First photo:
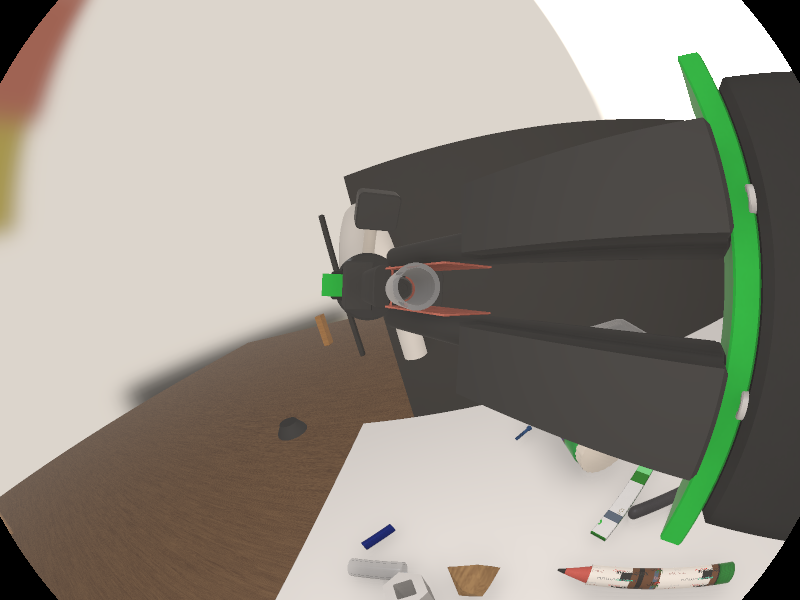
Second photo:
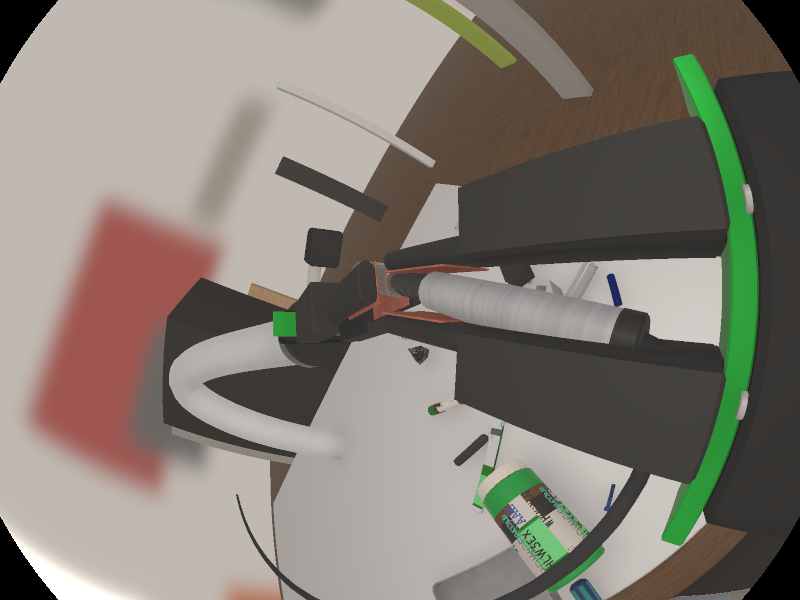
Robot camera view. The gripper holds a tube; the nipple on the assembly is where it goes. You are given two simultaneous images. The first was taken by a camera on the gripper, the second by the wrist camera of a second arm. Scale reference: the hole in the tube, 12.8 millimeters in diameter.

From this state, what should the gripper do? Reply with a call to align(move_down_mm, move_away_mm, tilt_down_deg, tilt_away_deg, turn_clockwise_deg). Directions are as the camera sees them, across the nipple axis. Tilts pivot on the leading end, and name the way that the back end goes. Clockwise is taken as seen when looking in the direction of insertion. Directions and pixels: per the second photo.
align(0.0, 0.0, -1, 1, 0)
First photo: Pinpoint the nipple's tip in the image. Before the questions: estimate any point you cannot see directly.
(402, 288)
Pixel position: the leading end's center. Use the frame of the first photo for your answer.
(402, 288)
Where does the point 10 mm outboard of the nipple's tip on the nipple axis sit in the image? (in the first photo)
(404, 288)
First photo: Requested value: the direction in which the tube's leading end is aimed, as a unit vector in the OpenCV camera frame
[-0.11, -0.02, 0.99]
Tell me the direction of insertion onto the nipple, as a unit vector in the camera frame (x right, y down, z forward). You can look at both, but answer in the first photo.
[-0.09, -0.04, 1.00]
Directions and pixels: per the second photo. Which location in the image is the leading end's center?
(398, 281)
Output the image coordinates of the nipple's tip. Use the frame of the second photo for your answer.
(399, 281)
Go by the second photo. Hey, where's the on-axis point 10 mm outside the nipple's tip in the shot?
(389, 279)
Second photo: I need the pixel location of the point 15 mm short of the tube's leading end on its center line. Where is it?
(384, 278)
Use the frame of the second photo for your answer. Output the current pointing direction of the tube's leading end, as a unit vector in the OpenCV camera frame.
[0.51, 0.16, -0.84]
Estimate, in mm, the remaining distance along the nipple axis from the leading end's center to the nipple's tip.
0 mm
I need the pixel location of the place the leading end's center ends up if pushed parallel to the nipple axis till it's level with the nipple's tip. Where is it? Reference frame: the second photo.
(399, 281)
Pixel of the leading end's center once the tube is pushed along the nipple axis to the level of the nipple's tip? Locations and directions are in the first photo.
(402, 288)
